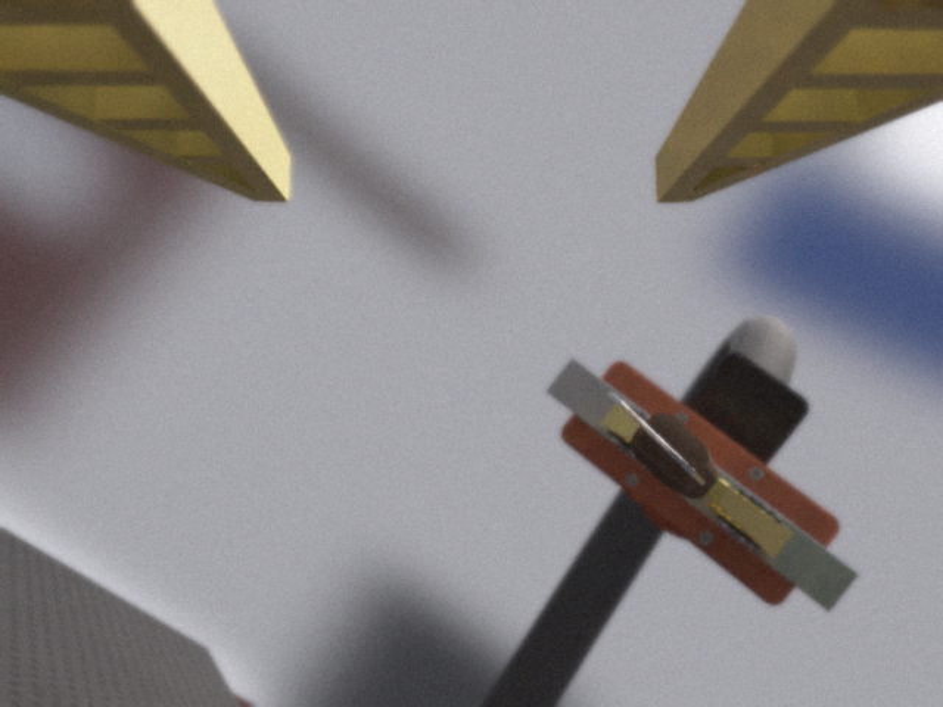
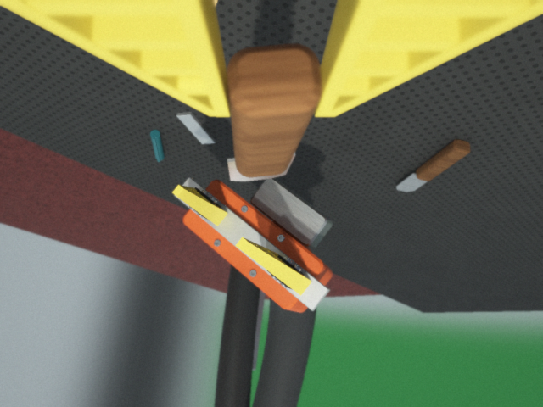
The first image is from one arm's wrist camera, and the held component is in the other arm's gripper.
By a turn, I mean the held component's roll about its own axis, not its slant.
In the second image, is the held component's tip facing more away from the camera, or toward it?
Away
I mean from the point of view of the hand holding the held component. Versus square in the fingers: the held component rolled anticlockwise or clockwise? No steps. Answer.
Anticlockwise
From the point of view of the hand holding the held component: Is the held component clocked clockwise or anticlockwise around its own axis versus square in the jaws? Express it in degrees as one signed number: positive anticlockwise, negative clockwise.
7
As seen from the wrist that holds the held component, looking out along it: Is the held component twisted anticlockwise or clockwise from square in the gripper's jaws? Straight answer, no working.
Anticlockwise
